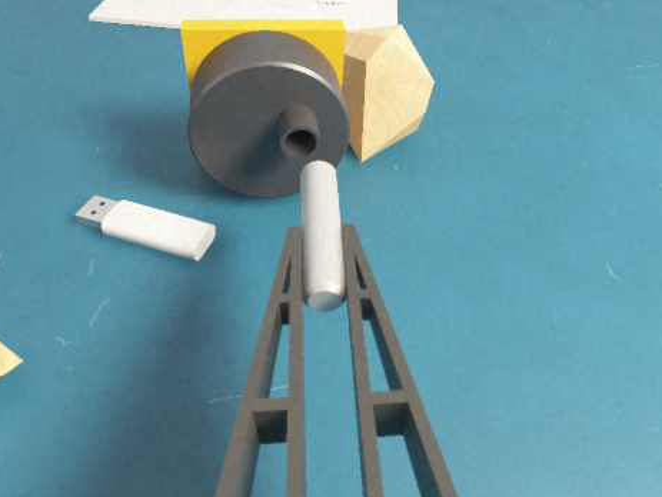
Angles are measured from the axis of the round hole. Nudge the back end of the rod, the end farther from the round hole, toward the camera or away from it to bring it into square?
Away from it

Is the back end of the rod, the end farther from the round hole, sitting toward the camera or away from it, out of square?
Toward the camera

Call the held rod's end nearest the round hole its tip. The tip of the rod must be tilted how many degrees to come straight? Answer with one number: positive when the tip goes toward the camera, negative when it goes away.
+2°

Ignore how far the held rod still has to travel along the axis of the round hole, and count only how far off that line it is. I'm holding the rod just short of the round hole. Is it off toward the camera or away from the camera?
It's off toward the camera.

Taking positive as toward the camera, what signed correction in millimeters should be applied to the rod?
-2.9 mm

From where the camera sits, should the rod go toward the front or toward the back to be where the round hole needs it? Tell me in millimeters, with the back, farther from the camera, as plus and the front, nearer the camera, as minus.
+2.9 mm

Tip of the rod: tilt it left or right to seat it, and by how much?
Left by 5°

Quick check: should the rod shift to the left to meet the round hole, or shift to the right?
It should shift to the left.
